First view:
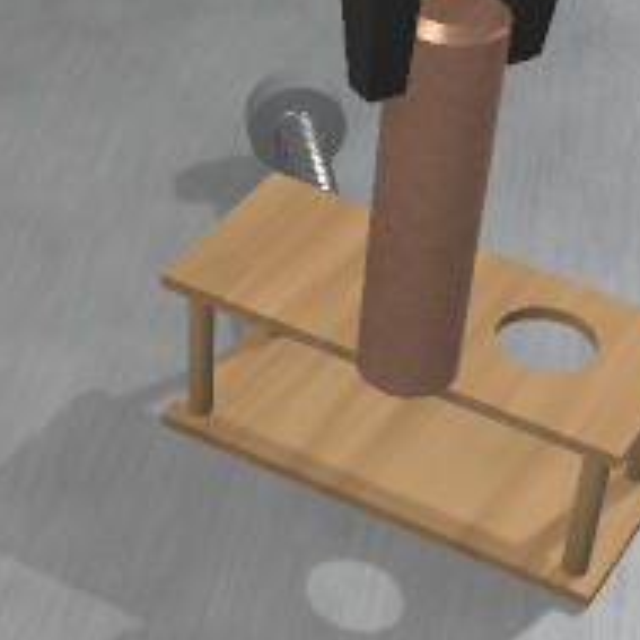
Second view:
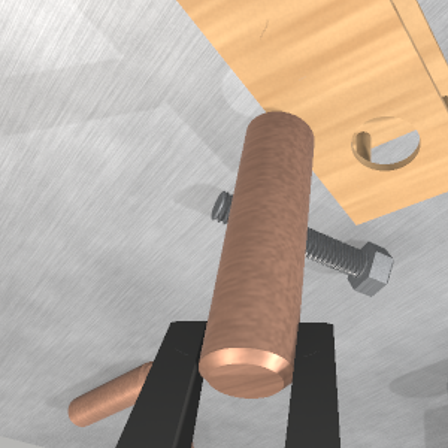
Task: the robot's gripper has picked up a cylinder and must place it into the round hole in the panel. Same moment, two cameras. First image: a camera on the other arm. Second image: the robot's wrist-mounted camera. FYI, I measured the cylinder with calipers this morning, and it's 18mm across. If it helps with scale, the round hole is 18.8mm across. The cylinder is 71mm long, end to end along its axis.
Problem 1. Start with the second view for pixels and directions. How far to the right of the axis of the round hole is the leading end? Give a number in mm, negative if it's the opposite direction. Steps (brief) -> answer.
Leading end at [281, 134], round hole at [385, 144]
Gap along the axis ≈ 0.3 mm
Pushed straight in, it lands at [281, 133]
Its miss has a component of 105.1 px left
Scale that way ≈ 3.74 px/mm
Offset = 105.1 / 3.74 = 28.1 mm
Answer: -28.1
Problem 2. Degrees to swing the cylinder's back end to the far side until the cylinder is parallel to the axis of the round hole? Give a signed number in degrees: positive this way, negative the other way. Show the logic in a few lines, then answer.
Leading end at [281, 134]
50 mm back along its center line: [259, 288]
If it were straight, that would be at [258, 285]
The difference has a component of 2.6 px to the far side
At about 2.91 px/mm, that's 2.6 / 2.91 = 0.9 mm
Its back end leans asin(0.9 / 50) = 1° that way, so its leading end points to the near side
Answer: -1
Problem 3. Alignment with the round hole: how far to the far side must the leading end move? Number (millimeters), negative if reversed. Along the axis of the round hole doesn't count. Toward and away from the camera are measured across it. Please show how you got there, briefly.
The second view: leading end at [281, 134], round hole at [385, 144]
The first view: leading end at [405, 372], round hole at [545, 338]
Let g be the gap along the axis, d the offset away from the second view's camera, and s the offset to the right in the second view
s ≈ -28.1 mm
In the second view it looks -4.1 mm out along the axis: 0.63 g + 0.77 d + 0.11 s = -4.1
In the first view it looks -9.7 mm out along the axis: 0.79 g - 0.47 d + 0.38 s = -9.7
Solving: g = 0.3 mm, d = -1.6 mm
Answer: 1.6
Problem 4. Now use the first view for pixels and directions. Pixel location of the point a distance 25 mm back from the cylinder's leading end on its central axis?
[420, 256]
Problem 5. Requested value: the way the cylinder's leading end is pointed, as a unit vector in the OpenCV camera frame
[-0.06, 0.72, 0.69]
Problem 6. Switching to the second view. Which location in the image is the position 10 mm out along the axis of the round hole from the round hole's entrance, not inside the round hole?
[386, 169]
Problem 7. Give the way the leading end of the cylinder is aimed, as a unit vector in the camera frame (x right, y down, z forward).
[0.00, -0.76, 0.65]
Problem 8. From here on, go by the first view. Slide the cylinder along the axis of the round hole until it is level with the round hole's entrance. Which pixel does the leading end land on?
[405, 373]
